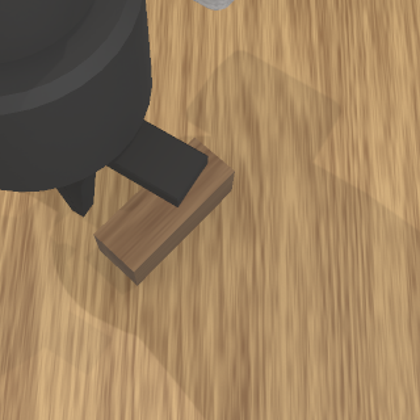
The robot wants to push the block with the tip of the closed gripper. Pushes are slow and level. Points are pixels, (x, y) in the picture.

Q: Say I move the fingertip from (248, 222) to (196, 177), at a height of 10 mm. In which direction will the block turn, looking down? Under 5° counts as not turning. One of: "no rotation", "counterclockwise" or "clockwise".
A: counterclockwise
